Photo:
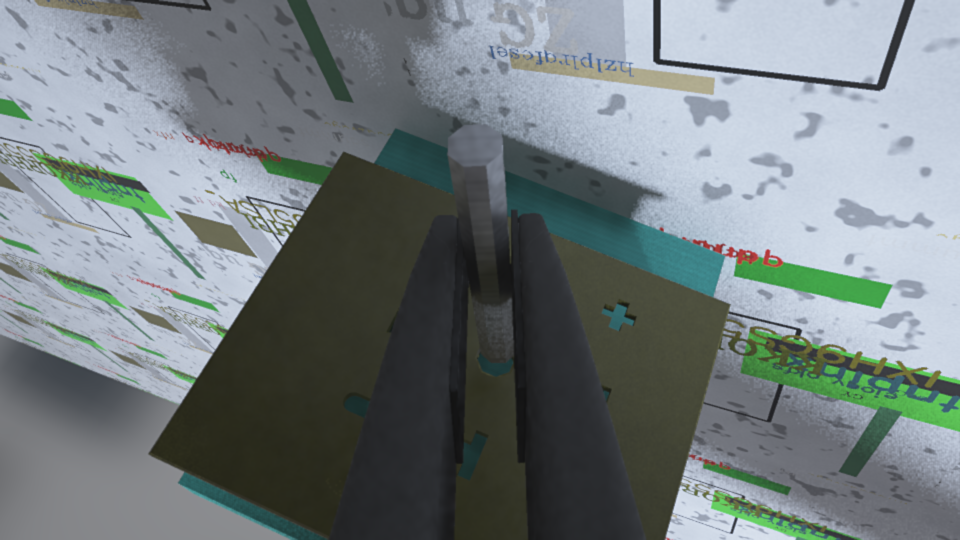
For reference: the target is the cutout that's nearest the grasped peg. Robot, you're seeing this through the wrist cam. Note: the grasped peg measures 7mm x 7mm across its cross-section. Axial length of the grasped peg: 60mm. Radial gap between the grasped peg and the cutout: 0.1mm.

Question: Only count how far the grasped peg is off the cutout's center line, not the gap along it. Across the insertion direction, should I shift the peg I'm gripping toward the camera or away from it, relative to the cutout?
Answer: I should shift it away from the camera.

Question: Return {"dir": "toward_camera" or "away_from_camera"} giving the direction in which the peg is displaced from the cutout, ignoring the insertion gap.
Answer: {"dir": "toward_camera"}

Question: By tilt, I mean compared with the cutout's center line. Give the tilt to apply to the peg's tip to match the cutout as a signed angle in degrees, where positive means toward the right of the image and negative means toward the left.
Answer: -9°

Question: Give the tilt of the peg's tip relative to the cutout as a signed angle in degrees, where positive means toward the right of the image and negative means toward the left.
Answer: +9°

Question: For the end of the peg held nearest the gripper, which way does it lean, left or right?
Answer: left

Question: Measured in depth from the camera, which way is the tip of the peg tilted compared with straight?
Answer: Toward the camera
